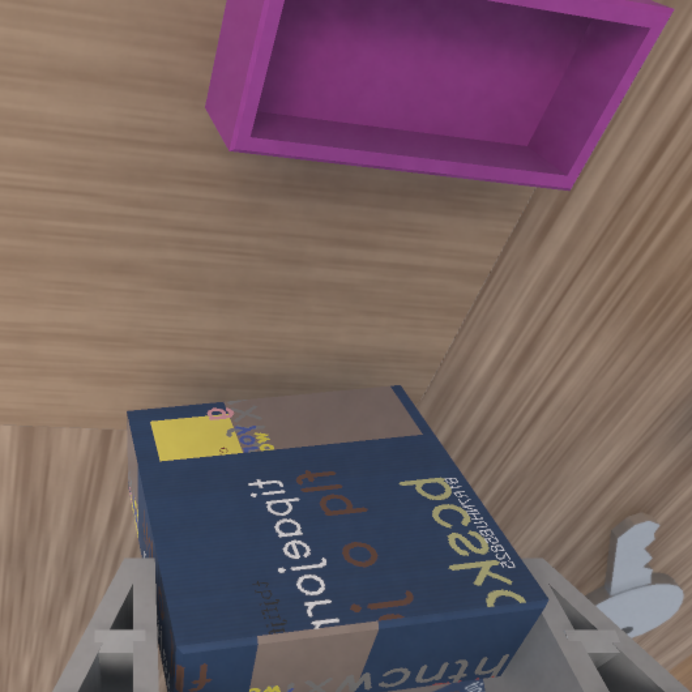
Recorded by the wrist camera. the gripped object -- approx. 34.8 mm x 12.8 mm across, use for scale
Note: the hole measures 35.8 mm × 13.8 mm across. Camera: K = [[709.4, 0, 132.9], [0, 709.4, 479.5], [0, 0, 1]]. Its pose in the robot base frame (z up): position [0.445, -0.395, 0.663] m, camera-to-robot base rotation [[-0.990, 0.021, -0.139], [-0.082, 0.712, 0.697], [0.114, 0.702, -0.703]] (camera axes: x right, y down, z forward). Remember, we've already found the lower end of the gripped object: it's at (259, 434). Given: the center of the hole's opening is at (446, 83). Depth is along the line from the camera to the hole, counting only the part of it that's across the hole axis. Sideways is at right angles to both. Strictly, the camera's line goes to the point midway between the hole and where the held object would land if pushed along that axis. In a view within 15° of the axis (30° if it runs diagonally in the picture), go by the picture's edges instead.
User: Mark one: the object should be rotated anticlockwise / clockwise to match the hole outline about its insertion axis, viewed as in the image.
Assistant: clockwise

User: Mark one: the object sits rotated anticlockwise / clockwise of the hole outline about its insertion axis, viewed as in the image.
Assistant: anticlockwise

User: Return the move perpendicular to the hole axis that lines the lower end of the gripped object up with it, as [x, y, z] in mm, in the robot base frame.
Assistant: [-10.8, -41.0, 0.0]

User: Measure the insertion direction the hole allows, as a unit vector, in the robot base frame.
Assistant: [0.00, 0.00, -1.00]

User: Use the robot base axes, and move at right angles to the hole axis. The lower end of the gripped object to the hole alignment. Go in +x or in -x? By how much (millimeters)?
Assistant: 10.8 mm -x

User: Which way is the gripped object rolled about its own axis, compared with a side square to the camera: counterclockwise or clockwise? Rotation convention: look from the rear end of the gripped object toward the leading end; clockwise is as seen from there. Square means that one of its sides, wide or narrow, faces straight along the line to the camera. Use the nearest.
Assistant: clockwise

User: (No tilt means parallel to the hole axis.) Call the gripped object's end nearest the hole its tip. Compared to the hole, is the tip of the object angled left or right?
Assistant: Left.

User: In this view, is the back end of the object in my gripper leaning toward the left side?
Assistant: No

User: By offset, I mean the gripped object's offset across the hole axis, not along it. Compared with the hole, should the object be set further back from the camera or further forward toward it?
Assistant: Further forward

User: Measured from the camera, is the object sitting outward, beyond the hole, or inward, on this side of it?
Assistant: Outward

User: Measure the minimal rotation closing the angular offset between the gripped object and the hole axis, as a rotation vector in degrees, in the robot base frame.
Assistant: [-1, 1, 0]
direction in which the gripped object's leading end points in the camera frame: [-0.14, -0.68, 0.72]
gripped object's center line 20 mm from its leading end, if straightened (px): (302, 553)
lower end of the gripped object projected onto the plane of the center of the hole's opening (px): (252, 415)
